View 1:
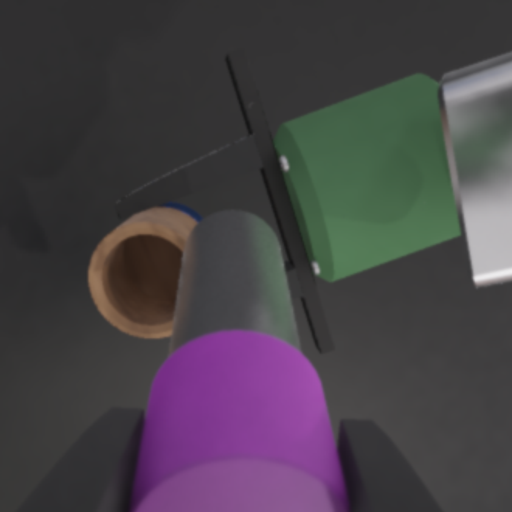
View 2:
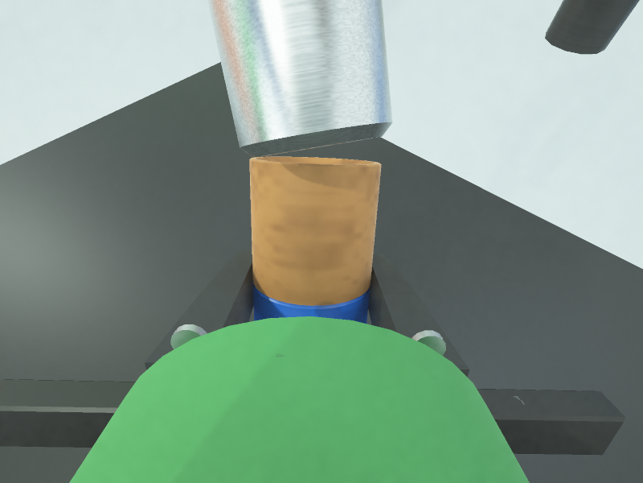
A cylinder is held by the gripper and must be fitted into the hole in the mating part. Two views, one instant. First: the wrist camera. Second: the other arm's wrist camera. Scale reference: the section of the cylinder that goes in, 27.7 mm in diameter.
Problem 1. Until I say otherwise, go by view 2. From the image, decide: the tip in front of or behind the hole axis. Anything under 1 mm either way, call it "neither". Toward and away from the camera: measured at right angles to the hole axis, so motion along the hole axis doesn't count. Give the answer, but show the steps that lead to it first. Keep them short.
View 2: tip at x=317, y=147, hole at x=315, y=160
View 1: tip at x=232, y=255, hole at x=147, y=282
Let g be the gap along the axis, d the offset away from view 2's camera, and s the offset to the right in view 2
s ≈ 0.3 mm
In view 2 it looks 2.3 mm out along the axis: 1.0 g + 0.05 d = 2.3
In view 1 it looks -20.4 mm out along the axis: 0.29 g + 0.79 d - 0.54 s = -20.4
Solving: g = 3.6 mm, d = -27.0 mm
=> In front

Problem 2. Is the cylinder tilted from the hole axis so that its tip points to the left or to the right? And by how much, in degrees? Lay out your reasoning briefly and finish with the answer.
Tip at x=317, y=147
20 mm back along its center line: x=298, y=23
If it were straight, that would be at x=321, y=21
The difference has a component of 23.1 px to the left
At about 6.01 px/mm, that's 23.1 / 6.01 = 3.8 mm
Its back end leans asin(3.8 / 20) = 11° that way, so its tip points to the right
=> Right, 11°
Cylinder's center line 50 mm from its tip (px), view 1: x=234, y=343
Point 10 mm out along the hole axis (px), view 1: x=141, y=291
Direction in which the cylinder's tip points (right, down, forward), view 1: [-0.03, -0.57, 0.82]
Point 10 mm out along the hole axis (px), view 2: x=317, y=120
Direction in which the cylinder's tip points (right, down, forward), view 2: [0.15, 0.95, 0.28]
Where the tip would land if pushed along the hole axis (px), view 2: x=316, y=167
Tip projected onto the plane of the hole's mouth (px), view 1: x=232, y=252
